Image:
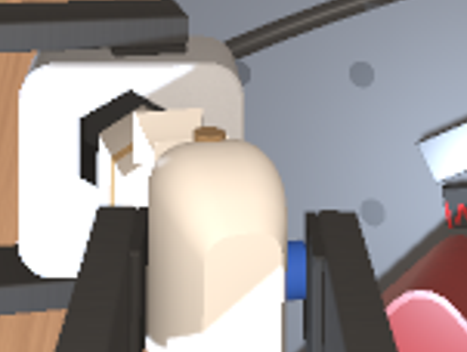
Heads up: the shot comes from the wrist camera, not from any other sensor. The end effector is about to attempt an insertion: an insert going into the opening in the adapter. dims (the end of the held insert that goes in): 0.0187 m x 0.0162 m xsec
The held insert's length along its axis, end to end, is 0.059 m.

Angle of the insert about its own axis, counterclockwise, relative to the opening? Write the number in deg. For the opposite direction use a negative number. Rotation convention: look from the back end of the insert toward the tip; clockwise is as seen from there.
0
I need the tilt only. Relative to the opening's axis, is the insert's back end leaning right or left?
right
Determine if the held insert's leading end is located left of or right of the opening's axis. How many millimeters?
right, 2.2 mm
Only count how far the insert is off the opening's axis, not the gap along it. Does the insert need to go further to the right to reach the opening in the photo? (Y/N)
N
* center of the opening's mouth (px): x=129, y=147
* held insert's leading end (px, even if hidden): x=141, y=154
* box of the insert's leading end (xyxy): [99, 108, 181, 200]
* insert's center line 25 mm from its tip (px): x=175, y=208
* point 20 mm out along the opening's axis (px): x=127, y=189
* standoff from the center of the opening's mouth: 2.8 mm
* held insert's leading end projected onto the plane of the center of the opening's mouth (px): x=141, y=149
